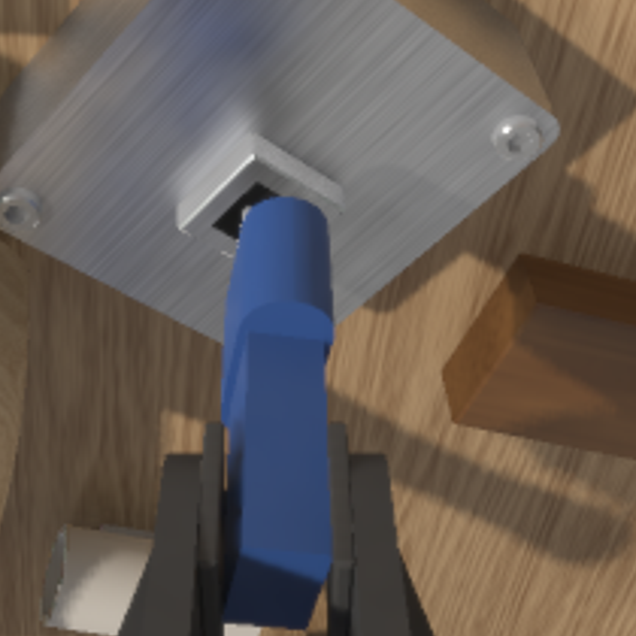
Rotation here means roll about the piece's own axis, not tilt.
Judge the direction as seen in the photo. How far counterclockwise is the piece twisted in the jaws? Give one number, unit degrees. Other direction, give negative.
-10

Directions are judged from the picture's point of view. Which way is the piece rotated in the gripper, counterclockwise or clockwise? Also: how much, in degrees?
10° clockwise
